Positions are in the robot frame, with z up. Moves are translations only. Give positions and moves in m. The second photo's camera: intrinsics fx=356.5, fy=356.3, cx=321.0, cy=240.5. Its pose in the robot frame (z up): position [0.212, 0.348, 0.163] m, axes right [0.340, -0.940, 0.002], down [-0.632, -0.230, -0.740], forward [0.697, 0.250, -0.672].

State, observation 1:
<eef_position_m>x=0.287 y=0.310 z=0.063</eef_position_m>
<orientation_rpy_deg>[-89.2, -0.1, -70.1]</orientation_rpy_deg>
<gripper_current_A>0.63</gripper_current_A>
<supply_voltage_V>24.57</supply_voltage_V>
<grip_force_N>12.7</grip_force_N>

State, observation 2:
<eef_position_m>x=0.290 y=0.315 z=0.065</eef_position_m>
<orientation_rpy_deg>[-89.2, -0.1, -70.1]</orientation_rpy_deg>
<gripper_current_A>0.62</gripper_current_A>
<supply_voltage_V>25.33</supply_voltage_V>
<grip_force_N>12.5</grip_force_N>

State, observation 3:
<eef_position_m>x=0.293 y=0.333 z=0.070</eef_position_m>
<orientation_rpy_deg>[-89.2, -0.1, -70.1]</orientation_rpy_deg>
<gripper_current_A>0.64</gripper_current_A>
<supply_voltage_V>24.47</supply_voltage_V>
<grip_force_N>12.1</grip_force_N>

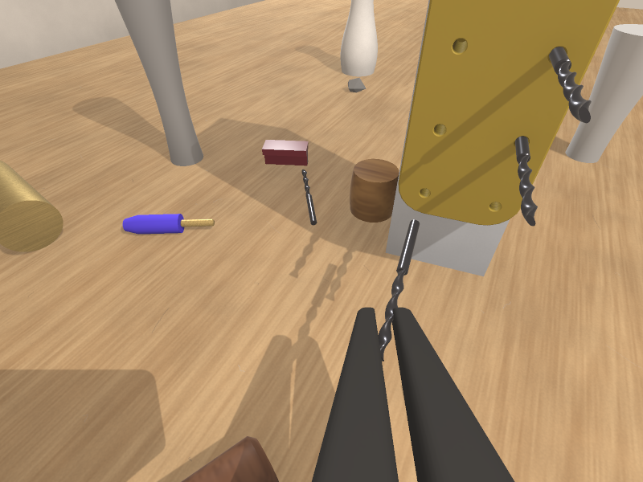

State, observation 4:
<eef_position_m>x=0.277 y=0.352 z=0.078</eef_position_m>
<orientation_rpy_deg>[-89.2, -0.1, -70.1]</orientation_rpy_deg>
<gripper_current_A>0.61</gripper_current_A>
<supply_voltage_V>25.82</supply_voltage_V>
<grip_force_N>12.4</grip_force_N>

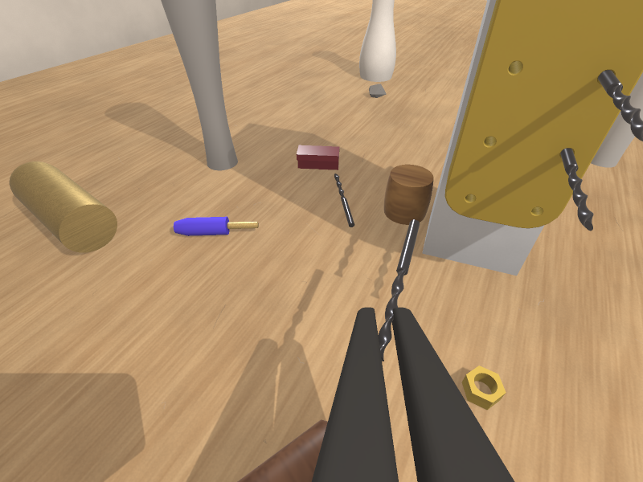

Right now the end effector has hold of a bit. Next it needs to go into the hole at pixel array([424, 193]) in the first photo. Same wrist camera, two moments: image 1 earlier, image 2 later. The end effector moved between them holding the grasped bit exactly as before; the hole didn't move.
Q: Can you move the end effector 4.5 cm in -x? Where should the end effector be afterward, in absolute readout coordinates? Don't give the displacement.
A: x=0.232 y=0.352 z=0.078
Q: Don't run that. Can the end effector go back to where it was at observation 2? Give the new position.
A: x=0.290 y=0.315 z=0.065
